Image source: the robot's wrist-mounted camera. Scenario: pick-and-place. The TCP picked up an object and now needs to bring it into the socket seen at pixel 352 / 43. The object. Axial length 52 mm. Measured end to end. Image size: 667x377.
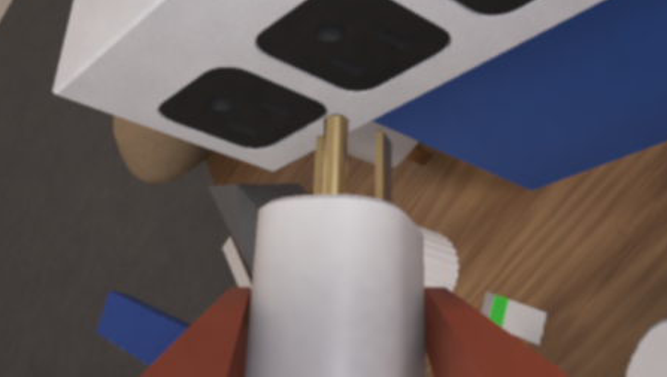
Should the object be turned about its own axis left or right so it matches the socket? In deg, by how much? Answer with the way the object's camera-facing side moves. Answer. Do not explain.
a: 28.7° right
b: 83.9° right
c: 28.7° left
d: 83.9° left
c
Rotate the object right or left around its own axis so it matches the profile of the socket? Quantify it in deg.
Left, 28.7°
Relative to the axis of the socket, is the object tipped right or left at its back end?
Left
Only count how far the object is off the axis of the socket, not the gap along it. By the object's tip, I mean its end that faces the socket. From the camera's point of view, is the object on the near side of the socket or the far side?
The far side.
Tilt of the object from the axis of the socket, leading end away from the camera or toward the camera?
Toward
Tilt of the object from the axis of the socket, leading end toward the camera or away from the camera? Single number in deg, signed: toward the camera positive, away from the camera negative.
+6.2
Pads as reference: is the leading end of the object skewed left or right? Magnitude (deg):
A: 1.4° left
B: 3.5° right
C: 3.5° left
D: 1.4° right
B
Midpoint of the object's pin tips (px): (346, 128)
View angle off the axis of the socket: 55.7°
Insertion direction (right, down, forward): [0.01, -0.81, 0.59]
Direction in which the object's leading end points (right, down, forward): [0.06, -0.87, 0.49]
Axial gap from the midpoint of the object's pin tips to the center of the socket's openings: 11 mm
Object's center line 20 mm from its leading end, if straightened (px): (349, 225)
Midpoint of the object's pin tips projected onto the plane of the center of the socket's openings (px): (344, 81)
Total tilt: 7.1°
